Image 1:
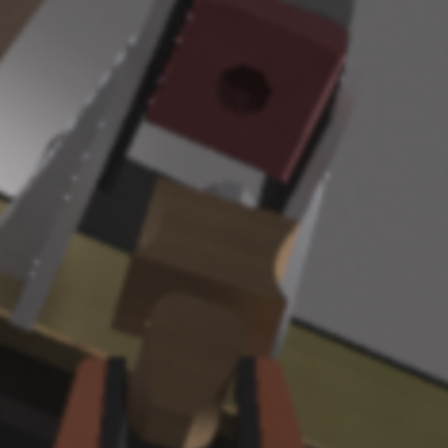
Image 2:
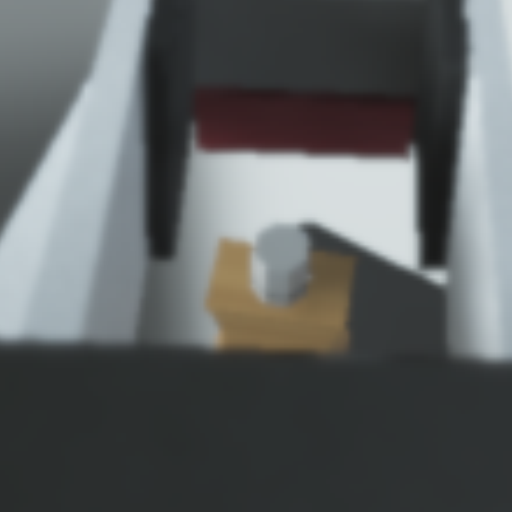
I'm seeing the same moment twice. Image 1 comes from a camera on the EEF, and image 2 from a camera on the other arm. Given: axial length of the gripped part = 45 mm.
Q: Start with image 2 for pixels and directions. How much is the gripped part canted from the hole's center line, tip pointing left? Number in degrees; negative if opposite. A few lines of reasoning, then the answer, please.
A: Tip at [281, 246]
20 mm back along its center line: [279, 336]
If it were straight, that would be at [277, 345]
The difference has a component of 1.9 px right
At about 8.51 px/mm, that's 1.9 / 8.51 = 0.2 mm
Its back end leans asin(0.2 / 20) = 1° that way, so its tip points left
=> 1

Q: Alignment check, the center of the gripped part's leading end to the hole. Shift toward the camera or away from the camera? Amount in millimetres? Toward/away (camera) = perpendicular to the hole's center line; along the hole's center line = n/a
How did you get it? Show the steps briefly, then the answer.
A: Tip at [281, 246], hole at [306, 76]
Gap along the axis ≈ 27.8 mm
Pushed straight in, it lands at [288, 80]
Its miss has a component of 4.7 px toward the camera
Scale that way ≈ 8.03 px/mm
Offset = 4.7 / 8.03 = 0.6 mm
=> 0.6 mm away

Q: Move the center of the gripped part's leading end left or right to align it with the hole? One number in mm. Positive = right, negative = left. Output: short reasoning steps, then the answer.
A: Tip at [281, 246], hole at [306, 76]
Gap along the axis ≈ 27.8 mm
Pushed straight in, it lands at [288, 80]
Its miss has a component of 17.5 px left
Scale that way ≈ 10.31 px/mm
Offset = 17.5 / 10.31 = 1.7 mm
=> 1.7
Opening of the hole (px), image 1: [242, 90]
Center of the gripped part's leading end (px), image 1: [226, 205]
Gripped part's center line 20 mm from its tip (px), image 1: [204, 290]
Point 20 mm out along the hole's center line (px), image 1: [223, 162]
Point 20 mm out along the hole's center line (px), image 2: [299, 199]
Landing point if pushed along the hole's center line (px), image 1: [253, 99]
